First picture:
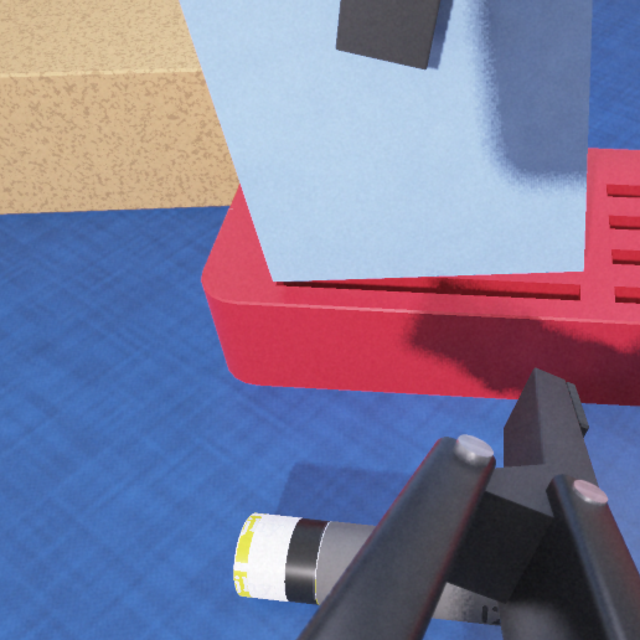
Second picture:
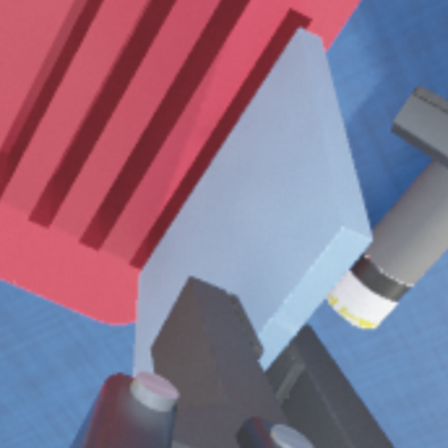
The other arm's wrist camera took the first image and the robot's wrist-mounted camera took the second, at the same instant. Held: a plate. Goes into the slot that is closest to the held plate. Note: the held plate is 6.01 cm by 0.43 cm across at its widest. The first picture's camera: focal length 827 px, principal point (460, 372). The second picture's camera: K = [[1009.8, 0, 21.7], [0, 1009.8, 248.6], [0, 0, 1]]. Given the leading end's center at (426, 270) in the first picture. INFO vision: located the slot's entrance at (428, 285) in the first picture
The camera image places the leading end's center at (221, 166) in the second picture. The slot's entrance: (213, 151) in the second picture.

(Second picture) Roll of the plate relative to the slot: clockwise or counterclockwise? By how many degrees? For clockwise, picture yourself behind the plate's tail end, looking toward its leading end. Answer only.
Counterclockwise, 1.4°
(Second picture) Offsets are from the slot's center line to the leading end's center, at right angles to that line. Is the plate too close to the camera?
No.
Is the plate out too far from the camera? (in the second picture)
Yes
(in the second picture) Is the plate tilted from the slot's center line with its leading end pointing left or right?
Right
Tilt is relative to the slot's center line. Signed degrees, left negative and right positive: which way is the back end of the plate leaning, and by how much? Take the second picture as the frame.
-3.3°
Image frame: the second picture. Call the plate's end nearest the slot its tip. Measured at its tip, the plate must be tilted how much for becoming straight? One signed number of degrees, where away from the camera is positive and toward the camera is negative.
+3.8°
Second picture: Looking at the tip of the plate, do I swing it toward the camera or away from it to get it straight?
Away
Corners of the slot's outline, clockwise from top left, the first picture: (280, 269), (580, 284), (580, 300), (275, 285)
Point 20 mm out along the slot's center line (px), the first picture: (425, 202)
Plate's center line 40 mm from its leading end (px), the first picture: (397, 77)
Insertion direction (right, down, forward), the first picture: [0.00, 0.67, 0.74]
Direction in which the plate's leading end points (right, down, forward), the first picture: [0.09, 0.67, 0.74]
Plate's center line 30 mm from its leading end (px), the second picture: (227, 263)
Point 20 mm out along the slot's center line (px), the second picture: (221, 203)
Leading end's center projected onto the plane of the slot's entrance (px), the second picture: (219, 154)
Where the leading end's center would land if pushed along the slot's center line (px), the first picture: (427, 289)
